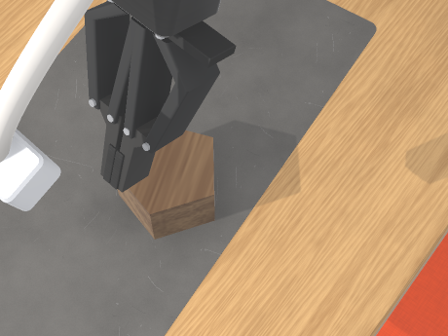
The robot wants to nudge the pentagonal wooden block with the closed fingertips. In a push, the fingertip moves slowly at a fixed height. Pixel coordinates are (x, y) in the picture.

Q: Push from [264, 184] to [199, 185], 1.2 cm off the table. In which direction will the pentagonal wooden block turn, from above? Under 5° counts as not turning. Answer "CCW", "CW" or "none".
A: none
